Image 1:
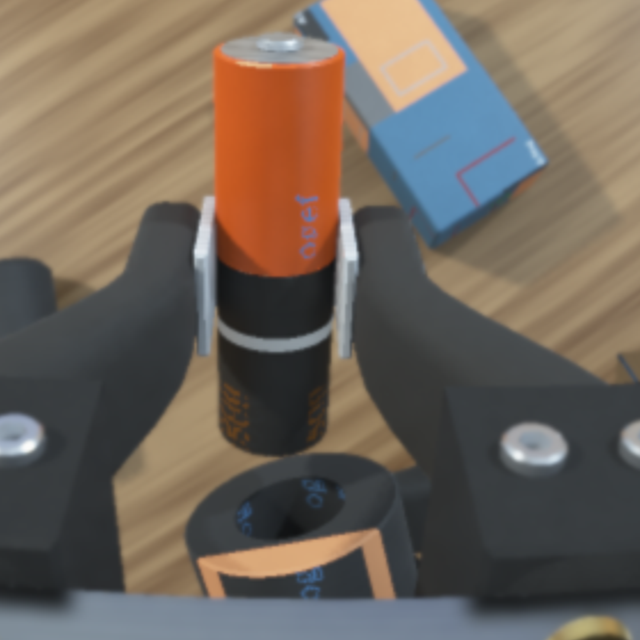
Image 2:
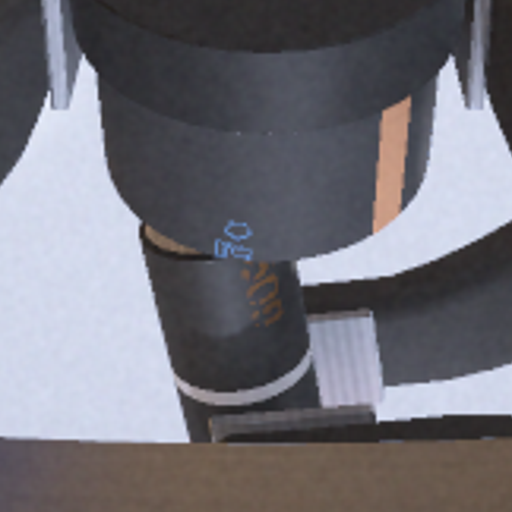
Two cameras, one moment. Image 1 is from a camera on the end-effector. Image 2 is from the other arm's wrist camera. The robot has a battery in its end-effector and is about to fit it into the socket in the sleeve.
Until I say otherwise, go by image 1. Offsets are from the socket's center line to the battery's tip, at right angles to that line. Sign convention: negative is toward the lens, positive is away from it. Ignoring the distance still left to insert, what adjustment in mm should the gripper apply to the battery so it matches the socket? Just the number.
-5
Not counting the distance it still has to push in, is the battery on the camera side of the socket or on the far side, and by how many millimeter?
On the far side, 5 mm.
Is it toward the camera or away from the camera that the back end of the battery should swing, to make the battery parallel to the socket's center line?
away
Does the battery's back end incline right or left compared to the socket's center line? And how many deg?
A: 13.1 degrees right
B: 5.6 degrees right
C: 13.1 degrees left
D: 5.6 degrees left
A
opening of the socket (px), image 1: (289, 507)
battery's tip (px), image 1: (273, 425)
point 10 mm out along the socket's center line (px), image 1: (271, 442)
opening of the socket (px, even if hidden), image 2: (267, 144)
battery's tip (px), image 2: (211, 215)
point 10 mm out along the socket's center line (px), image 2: (267, 220)
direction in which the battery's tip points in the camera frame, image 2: [-0.15, -0.93, -0.34]
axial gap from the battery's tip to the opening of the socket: 10 mm
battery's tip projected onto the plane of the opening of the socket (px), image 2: (208, 142)
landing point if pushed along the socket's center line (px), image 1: (290, 486)
